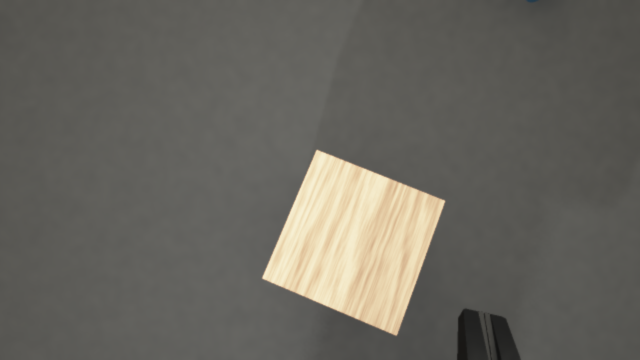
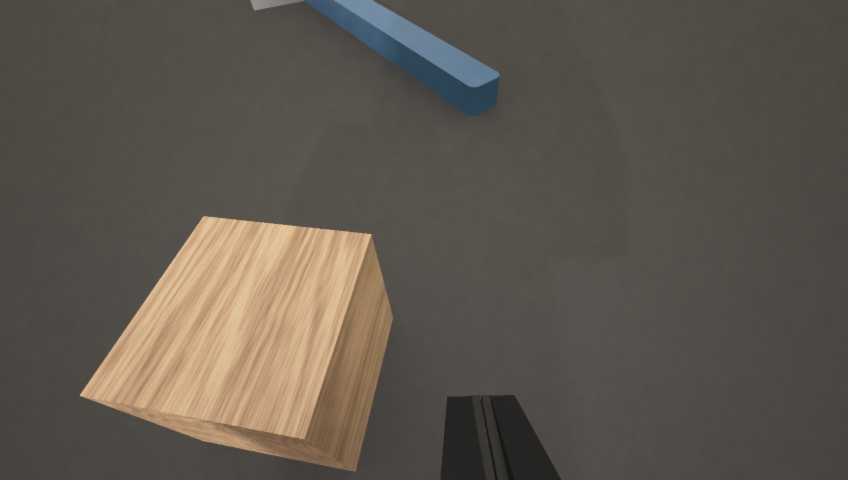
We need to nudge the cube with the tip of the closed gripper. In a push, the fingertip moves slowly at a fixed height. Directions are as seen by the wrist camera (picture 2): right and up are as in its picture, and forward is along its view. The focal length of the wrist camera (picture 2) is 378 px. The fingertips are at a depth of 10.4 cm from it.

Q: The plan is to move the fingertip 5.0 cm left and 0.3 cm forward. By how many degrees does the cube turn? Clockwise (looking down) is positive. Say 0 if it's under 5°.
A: 23
